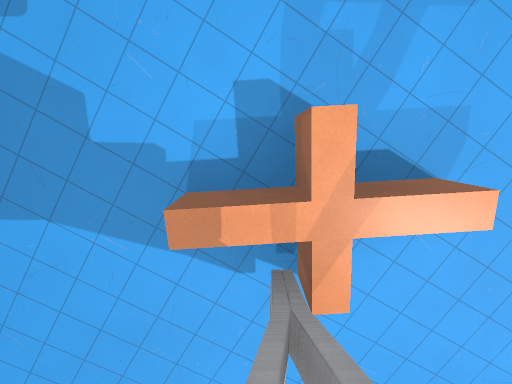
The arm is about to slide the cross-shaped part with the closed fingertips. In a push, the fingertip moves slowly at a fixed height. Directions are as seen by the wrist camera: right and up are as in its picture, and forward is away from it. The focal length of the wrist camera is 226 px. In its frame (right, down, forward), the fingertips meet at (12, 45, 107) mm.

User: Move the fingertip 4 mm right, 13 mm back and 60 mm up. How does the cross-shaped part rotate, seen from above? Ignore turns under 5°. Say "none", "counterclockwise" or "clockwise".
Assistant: clockwise
